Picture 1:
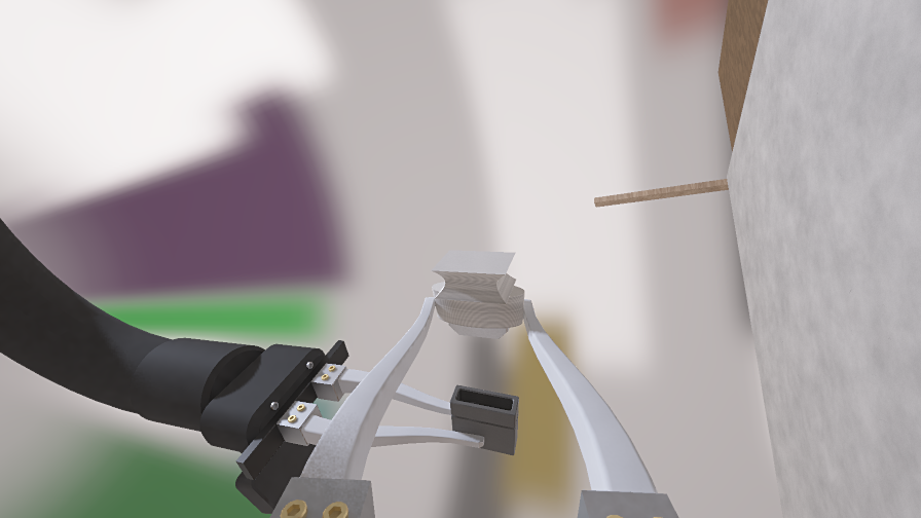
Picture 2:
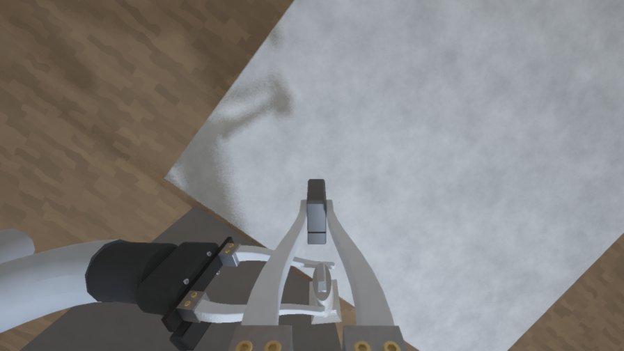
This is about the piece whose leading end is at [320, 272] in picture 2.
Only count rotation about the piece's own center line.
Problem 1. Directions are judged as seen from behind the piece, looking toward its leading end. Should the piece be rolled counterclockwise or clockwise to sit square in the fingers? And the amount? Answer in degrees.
15 degrees counterclockwise

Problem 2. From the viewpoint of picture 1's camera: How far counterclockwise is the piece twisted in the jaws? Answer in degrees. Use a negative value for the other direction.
-15

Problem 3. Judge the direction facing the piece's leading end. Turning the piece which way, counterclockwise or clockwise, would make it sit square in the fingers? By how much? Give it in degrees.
15 degrees clockwise

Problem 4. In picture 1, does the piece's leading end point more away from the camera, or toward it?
Away
